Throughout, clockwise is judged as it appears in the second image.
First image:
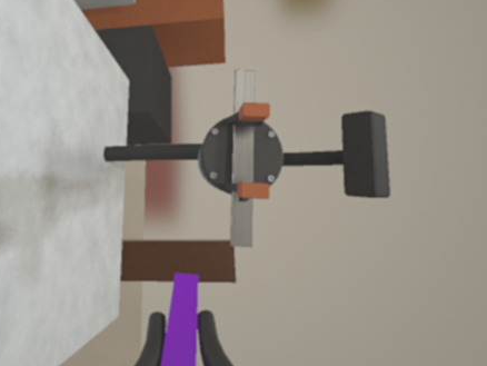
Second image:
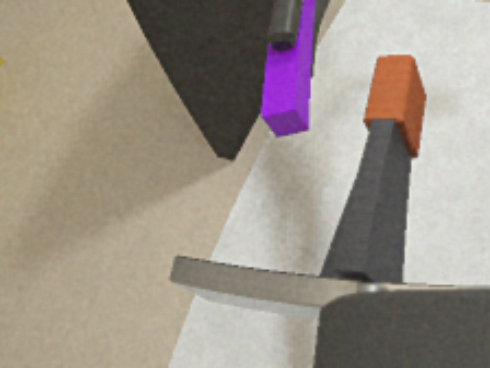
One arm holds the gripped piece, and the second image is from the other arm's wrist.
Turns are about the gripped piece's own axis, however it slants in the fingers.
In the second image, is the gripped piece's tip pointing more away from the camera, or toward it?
Toward
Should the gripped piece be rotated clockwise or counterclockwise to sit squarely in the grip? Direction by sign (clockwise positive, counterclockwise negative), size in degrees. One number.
4
